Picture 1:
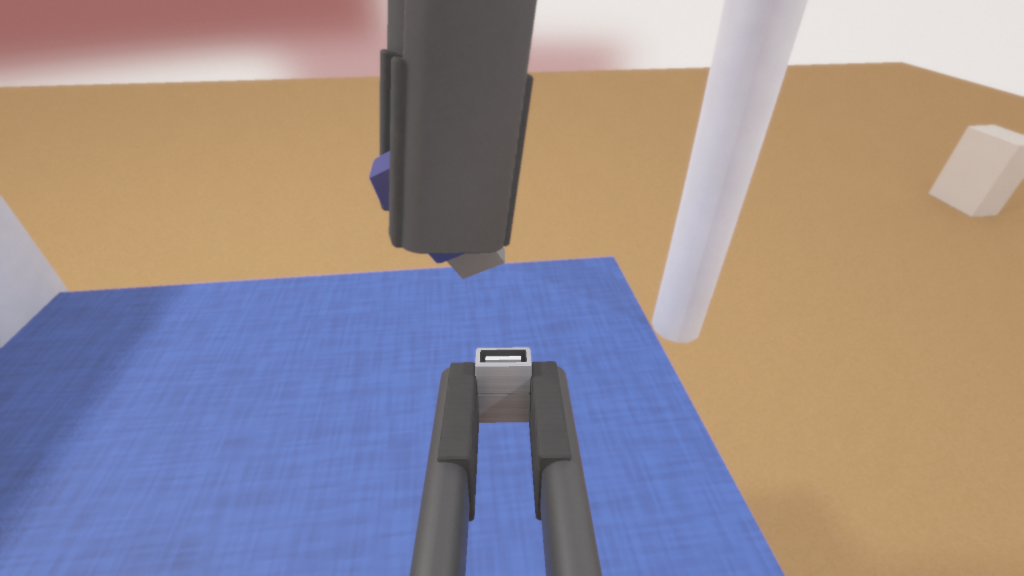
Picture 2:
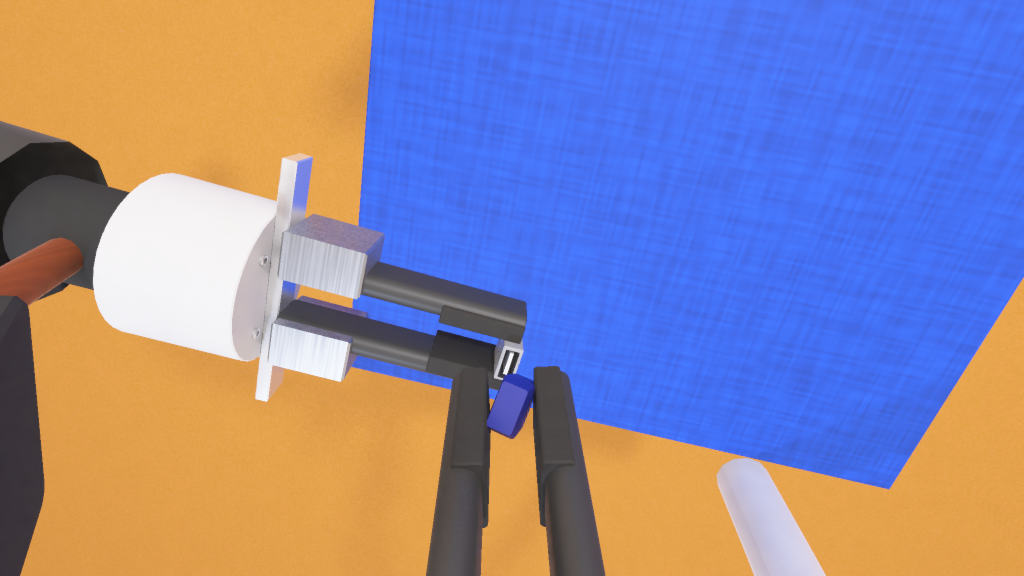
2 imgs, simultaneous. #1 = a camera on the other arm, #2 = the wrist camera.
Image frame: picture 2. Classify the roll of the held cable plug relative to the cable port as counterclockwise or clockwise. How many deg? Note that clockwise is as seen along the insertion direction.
4° clockwise

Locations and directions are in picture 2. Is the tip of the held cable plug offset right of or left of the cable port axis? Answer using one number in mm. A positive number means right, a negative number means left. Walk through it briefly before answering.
Tip at [520, 398], cable port at [508, 364]
Gap along the axis ≈ 29.6 mm
Pushed straight in, it lands at [518, 356]
Its miss has a component of 10.4 px right
Scale that way ≈ 2.35 px/mm
Offset = 10.4 / 2.35 = 4.4 mm
=> 4.4

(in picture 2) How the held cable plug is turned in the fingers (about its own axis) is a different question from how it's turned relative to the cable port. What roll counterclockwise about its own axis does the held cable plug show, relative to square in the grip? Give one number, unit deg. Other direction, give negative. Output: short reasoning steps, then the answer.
Across its tip, its midline runs from [514, 395] to [527, 401]
Square in the fingers, that would run from [513, 398] to [528, 398]
So it's rolled about 24° clockwise
=> -24

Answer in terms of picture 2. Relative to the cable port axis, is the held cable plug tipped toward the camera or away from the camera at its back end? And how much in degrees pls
32° toward

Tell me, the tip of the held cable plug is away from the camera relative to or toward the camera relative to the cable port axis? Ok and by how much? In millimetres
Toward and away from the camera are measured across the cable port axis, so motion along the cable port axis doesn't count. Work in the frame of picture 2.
3.8 mm toward

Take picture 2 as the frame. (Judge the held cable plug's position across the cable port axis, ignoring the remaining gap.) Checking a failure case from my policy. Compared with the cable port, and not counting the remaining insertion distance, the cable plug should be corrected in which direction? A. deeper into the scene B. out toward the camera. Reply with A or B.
A
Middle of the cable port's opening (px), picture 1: [503, 355]
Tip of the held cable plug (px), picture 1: [484, 264]
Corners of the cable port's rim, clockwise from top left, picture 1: [480, 349], [526, 349], [527, 362], [479, 362]
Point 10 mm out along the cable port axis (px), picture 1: [503, 328]
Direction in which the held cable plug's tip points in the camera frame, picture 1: [0.47, 0.58, 0.66]
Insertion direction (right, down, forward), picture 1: [0.01, 0.86, 0.50]
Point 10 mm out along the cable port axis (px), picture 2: [508, 378]
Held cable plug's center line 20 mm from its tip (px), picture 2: [514, 403]
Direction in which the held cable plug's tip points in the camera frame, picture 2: [0.13, 0.17, 0.98]
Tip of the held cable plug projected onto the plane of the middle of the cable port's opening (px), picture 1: [486, 349]
